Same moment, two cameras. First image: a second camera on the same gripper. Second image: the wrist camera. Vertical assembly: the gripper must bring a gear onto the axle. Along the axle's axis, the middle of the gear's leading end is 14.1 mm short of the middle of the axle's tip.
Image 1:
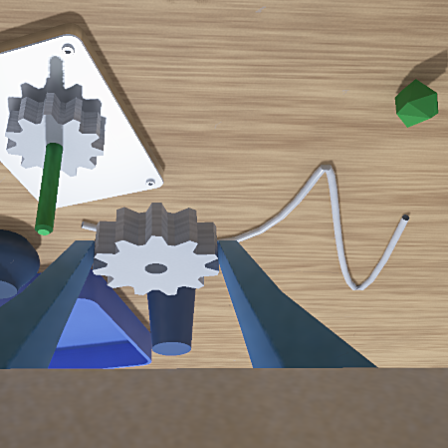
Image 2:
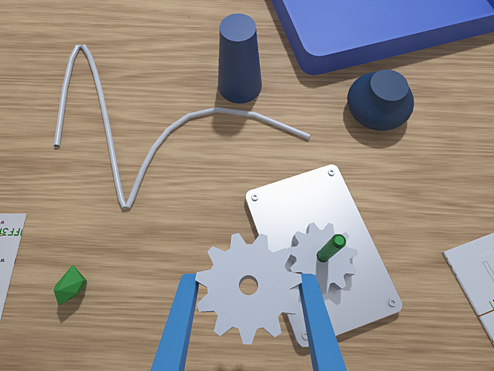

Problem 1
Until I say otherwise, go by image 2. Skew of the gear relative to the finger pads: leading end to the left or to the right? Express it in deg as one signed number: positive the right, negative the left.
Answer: 0
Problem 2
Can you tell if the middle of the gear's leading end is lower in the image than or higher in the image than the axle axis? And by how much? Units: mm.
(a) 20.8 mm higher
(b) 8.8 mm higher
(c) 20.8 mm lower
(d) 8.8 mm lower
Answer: c
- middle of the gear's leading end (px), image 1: [156, 237]
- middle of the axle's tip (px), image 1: [43, 232]
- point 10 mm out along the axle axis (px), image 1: [40, 258]
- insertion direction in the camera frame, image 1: [0.00, -0.84, 0.54]
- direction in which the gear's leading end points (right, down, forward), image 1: [0.00, -0.84, 0.54]
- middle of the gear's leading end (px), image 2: [248, 288]
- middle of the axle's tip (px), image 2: [339, 240]
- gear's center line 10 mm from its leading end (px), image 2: [248, 285]
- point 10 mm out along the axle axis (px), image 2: [345, 234]
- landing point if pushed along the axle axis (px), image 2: [248, 291]
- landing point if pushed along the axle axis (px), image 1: [156, 197]
